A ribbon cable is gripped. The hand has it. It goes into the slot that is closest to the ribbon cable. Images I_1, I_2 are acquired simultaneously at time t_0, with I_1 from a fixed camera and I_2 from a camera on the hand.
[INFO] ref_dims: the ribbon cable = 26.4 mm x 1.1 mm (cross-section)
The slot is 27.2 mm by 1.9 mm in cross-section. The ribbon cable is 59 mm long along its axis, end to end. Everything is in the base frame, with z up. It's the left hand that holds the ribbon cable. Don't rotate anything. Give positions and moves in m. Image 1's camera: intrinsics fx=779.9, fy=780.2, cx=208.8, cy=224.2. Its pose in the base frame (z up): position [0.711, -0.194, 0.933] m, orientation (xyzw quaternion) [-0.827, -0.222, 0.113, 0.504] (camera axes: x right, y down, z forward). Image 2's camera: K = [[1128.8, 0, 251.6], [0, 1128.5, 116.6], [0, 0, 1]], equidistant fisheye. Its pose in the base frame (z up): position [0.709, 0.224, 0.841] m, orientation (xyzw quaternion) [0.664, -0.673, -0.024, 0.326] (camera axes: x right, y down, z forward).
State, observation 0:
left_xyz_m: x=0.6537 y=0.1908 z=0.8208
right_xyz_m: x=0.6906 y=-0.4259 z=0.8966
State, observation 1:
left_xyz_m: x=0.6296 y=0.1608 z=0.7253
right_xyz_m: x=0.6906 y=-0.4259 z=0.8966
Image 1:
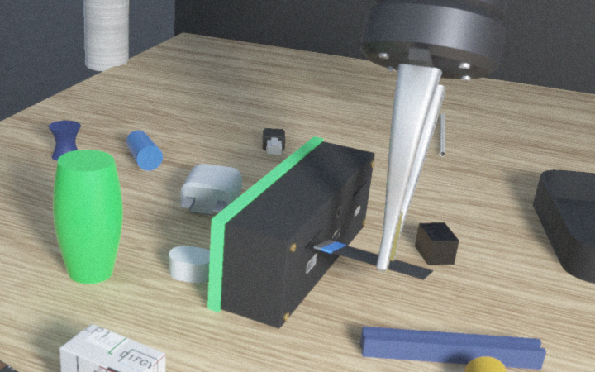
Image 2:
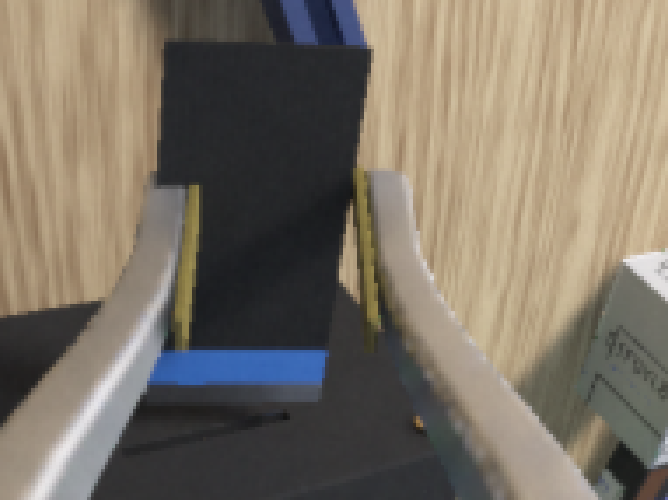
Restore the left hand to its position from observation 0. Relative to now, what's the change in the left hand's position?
x=0.0241 y=0.0300 z=0.0955
